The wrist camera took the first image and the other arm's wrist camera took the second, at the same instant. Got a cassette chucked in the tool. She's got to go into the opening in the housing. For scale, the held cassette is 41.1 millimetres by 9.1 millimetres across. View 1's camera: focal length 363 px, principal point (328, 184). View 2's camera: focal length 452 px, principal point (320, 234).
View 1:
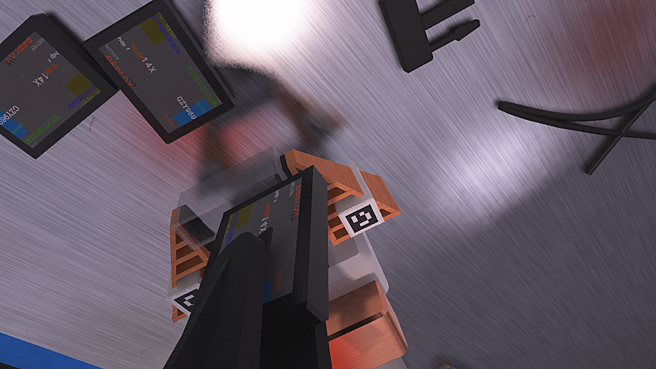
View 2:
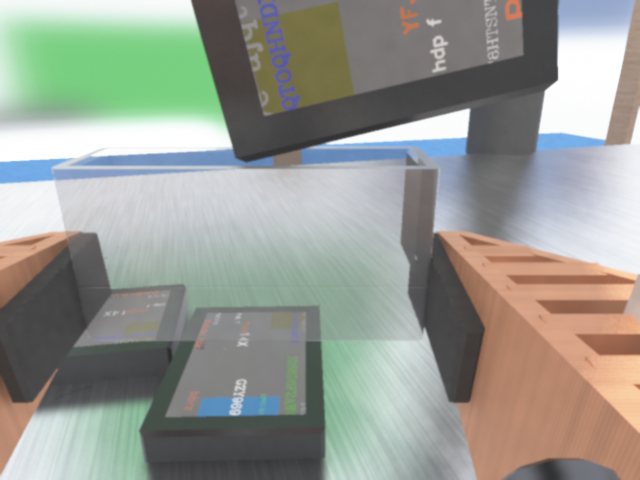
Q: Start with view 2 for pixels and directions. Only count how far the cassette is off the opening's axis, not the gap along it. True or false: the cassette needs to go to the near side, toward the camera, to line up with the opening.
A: True
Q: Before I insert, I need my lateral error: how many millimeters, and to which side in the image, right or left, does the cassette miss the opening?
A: 18.2 mm, right
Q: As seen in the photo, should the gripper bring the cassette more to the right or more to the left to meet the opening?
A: It should bring it more to the left.
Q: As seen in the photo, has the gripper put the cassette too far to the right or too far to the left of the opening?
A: It has put it too far to the right.
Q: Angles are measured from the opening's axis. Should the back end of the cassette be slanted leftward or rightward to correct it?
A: It should be slanted rightward.
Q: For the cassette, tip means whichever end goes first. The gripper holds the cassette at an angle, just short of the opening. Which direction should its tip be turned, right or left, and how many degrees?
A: Left, 12 degrees
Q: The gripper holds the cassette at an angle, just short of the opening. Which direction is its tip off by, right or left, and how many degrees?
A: Right, 12 degrees
